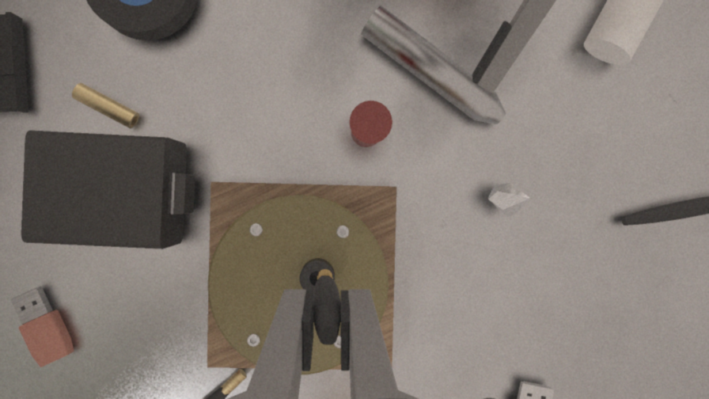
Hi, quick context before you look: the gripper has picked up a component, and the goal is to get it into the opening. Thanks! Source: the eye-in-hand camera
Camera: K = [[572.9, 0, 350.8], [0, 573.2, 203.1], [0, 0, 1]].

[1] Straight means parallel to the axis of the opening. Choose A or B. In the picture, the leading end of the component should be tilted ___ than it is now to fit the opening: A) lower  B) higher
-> A
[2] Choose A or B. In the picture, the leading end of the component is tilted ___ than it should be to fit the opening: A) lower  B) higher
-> B
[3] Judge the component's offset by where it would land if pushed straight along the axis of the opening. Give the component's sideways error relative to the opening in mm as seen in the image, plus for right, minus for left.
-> +3 mm
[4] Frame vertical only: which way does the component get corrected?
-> Toward the bottom
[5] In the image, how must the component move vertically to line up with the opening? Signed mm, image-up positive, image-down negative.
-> -3 mm
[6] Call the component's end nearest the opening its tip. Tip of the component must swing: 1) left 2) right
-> 2
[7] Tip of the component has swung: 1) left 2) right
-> 1
